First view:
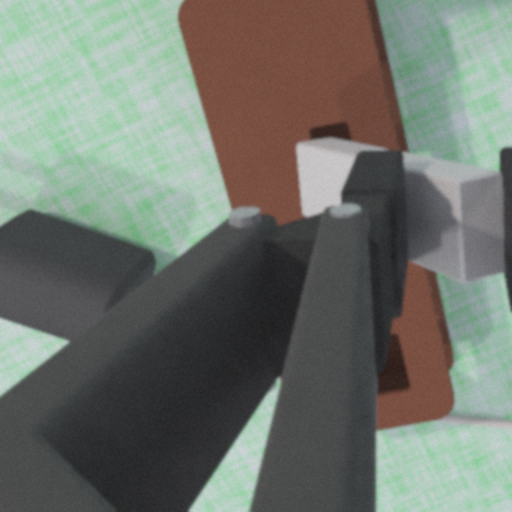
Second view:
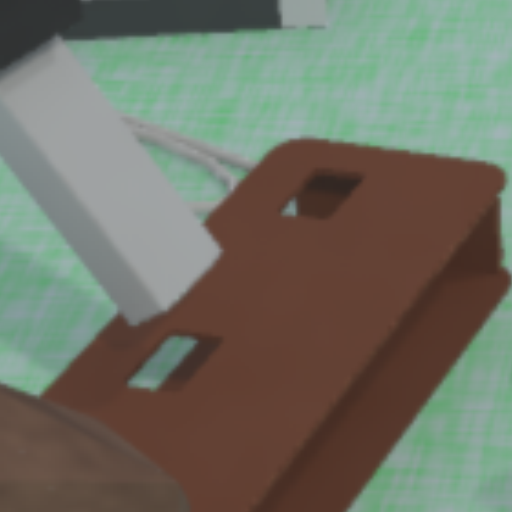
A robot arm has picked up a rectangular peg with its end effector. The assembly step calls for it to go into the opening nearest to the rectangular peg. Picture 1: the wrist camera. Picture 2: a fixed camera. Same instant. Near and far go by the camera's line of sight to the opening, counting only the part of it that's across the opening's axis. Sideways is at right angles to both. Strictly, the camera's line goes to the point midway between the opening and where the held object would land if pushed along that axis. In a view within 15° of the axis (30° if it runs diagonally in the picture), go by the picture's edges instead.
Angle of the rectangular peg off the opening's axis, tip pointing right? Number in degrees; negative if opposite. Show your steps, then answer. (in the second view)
Tip at [178, 290]
50 mm back along its center line: [11, 71]
If it were straight, that would be at [149, 42]
The difference has a component of 143.2 px left
At about 5.68 px/mm, that's 143.2 / 5.68 = 25.2 mm
Its tail end leans asin(25.2 / 50) = 30° that way, so its tip points right
=> +30

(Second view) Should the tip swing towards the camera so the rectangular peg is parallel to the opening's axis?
no

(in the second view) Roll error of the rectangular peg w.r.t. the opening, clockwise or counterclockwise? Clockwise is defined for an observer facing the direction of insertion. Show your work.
Across its tip, its midline runs from [150, 319] to [206, 262]
Matched to the opening, that would run from [156, 316] to [200, 265]
So it's rolled about 10° clockwise
=> clockwise

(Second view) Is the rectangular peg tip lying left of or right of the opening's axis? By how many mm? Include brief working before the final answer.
Tip at [178, 290], opening at [174, 360]
Gap along the axis ≈ 15.6 mm
Pushed straight in, it lands at [187, 362]
Its miss has a component of 12.7 px right
Scale that way ≈ 5.37 px/mm
Offset = 12.7 / 5.37 = 2.4 mm
=> right, 2.4 mm

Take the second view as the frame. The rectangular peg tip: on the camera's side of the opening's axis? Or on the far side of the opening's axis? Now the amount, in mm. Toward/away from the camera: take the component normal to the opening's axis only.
camera's side, 1.4 mm

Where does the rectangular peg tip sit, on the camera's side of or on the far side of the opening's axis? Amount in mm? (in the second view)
camera's side, 1.4 mm

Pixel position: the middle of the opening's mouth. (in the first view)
[335, 158]

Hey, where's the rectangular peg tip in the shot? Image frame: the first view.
[317, 176]

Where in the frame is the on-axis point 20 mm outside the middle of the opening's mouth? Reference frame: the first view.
[325, 179]

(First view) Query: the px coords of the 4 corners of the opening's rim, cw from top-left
[307, 128], [347, 120], [363, 187], [324, 195]

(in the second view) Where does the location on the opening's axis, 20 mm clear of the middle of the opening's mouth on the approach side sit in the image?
[163, 267]

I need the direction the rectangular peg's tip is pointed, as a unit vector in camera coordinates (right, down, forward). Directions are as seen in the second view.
[0.57, 0.77, 0.27]

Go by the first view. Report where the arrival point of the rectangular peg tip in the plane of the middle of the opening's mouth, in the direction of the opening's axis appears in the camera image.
[326, 160]
